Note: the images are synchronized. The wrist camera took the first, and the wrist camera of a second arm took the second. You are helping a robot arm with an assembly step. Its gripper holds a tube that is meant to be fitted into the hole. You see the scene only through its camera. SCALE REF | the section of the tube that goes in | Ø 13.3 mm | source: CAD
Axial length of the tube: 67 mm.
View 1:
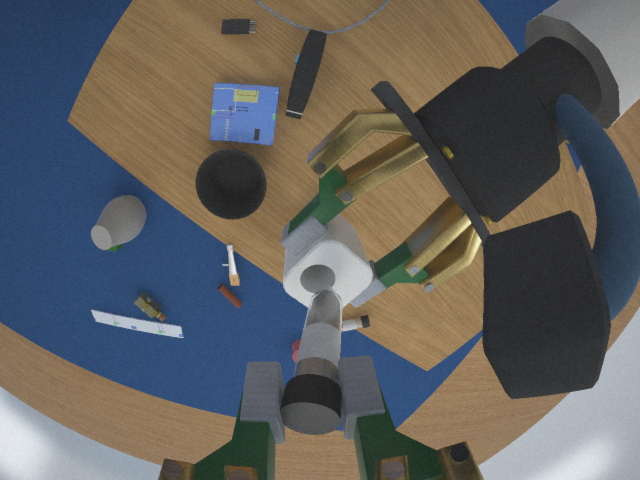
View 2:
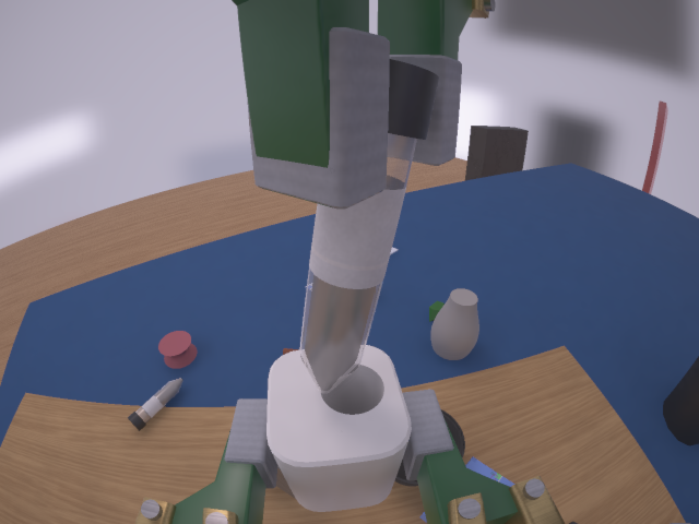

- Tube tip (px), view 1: [328, 288]
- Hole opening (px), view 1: [317, 279]
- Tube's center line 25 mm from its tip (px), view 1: [323, 323]
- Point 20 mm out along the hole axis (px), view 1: [321, 309]
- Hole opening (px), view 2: [352, 387]
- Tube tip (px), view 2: [324, 388]
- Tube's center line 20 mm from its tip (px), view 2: [336, 324]
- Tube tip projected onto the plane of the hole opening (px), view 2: [324, 389]
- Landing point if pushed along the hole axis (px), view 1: [328, 288]
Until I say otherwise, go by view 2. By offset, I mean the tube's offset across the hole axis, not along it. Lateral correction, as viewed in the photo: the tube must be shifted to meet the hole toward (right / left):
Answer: Right
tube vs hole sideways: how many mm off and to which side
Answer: 6.6 mm, left
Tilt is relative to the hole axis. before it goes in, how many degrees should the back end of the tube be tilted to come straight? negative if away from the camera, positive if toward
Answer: +3°
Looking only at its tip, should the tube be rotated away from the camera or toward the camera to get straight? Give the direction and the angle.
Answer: Away from the camera, 3°
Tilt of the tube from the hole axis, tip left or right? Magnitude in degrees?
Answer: 10° left
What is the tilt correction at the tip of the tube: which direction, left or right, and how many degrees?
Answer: Right, 10°
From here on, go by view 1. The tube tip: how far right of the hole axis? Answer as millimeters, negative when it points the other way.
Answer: +4.0
